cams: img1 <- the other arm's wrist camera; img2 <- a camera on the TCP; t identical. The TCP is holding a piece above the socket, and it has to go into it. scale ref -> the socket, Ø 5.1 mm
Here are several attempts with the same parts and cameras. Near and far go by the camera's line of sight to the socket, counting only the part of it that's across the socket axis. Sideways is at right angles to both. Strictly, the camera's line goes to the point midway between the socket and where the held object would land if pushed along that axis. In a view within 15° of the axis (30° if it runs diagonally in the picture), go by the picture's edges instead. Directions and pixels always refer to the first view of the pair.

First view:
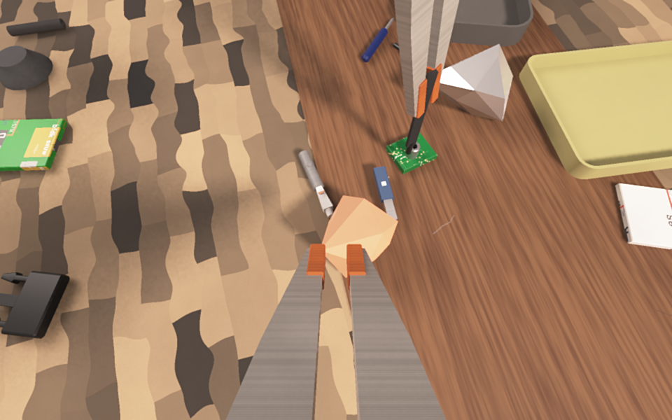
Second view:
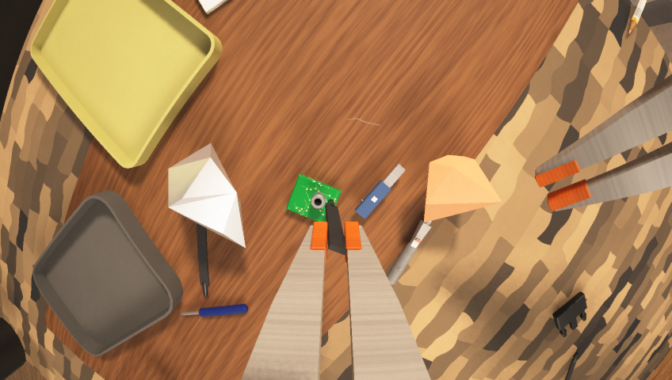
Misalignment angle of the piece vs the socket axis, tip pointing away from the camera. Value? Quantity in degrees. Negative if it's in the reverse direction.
2.7
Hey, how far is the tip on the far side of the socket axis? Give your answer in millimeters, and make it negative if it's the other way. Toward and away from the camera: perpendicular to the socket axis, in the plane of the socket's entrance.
-8
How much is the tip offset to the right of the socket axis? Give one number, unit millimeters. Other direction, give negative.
-3

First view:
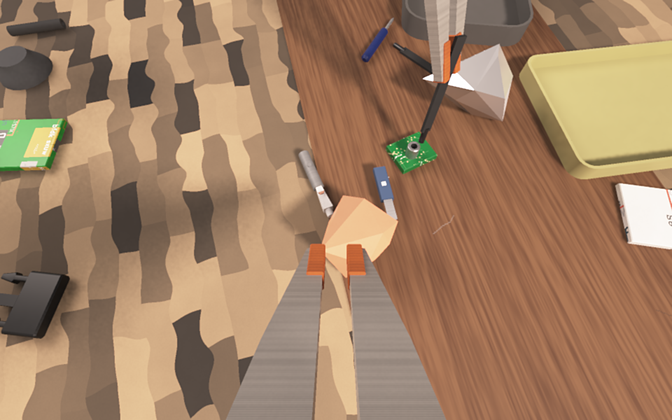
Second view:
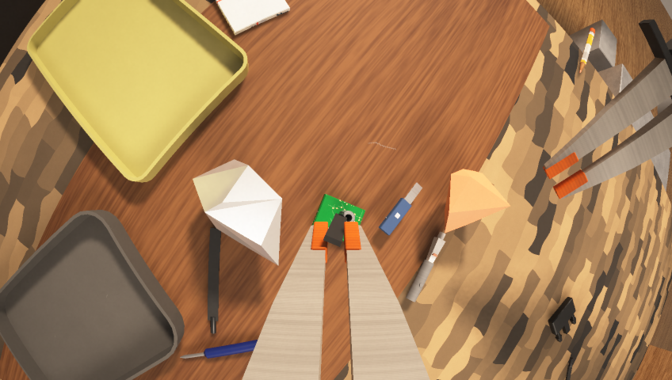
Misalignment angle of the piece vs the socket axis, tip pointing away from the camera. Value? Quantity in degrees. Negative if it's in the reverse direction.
-16.2
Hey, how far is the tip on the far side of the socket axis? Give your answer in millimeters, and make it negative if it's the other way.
4
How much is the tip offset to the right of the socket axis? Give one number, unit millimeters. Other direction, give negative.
4

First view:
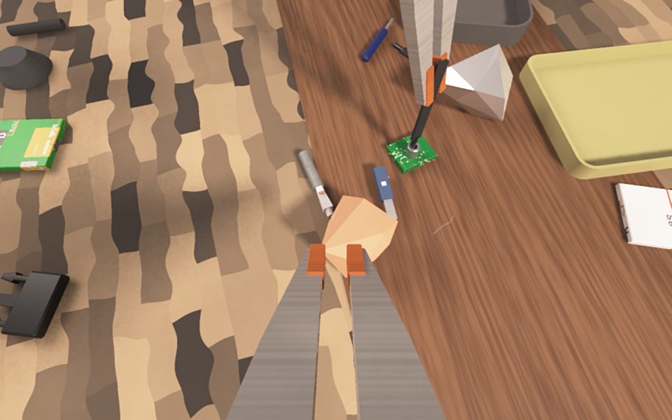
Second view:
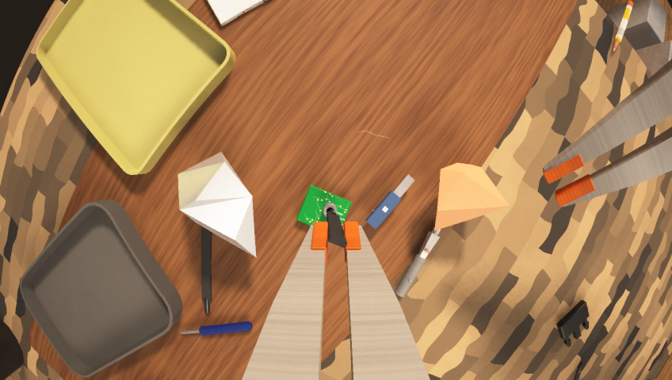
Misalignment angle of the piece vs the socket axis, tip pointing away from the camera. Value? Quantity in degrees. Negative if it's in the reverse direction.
-0.6
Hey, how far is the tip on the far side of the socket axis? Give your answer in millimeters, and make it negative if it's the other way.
-1
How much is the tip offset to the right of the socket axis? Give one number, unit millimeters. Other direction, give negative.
-1

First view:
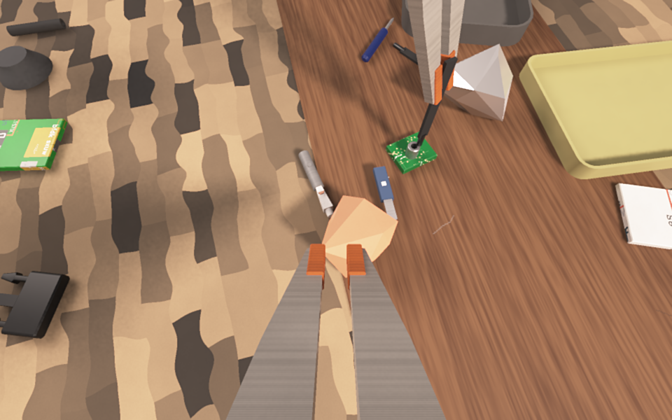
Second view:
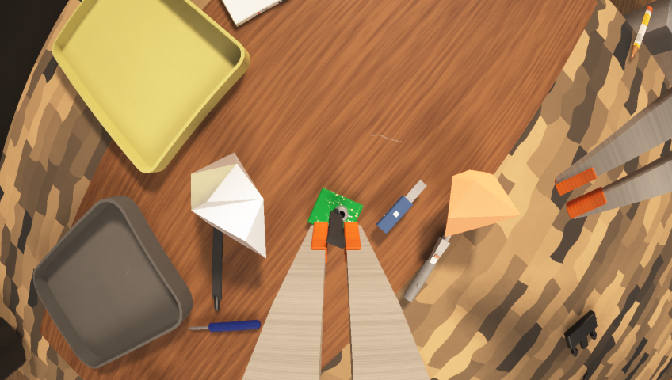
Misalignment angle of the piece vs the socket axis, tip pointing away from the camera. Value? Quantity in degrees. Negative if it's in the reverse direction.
0.0
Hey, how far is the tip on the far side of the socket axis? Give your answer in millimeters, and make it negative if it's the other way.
3
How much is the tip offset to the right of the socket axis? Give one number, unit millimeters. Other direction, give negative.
3
